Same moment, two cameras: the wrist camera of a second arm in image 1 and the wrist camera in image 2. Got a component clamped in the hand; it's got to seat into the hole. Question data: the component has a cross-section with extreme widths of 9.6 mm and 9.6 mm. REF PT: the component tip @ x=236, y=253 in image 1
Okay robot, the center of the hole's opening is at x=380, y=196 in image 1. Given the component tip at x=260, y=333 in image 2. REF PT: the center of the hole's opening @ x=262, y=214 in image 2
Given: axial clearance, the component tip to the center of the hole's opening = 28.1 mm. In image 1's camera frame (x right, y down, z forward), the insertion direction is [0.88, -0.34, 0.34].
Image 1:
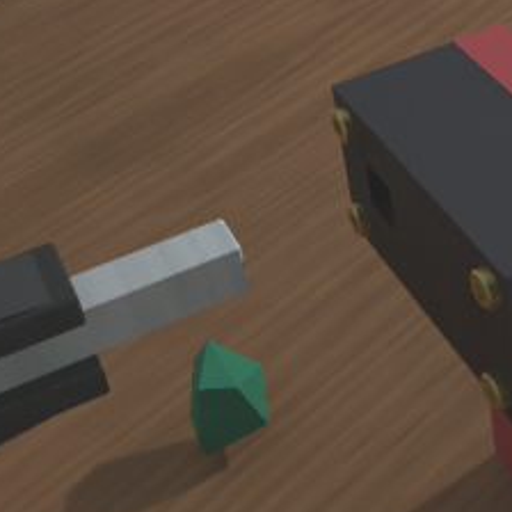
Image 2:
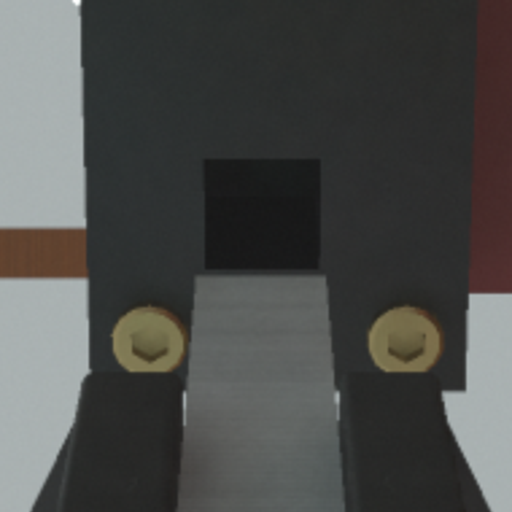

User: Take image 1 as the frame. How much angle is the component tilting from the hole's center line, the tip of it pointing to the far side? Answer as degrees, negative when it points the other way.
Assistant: 0
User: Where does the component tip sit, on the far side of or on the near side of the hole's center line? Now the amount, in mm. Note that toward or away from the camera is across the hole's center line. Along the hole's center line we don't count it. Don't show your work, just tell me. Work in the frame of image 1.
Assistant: 0 mm
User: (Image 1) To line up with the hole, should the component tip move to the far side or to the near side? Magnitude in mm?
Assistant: 0 mm
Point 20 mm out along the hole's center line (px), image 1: x=279, y=237
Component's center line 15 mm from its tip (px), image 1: x=155, y=286
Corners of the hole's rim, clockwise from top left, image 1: x=365, y=161, x=389, y=189, x=395, y=232, x=372, y=204
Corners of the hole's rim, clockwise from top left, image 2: x=203, y=159, x=320, y=159, x=319, y=269, x=204, y=269
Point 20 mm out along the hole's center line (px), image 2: x=262, y=296
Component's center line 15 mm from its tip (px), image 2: x=260, y=415
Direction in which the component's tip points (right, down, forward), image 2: [0.00, -0.32, 0.95]
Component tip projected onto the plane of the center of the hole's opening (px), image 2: x=260, y=214
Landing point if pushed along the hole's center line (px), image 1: x=380, y=196
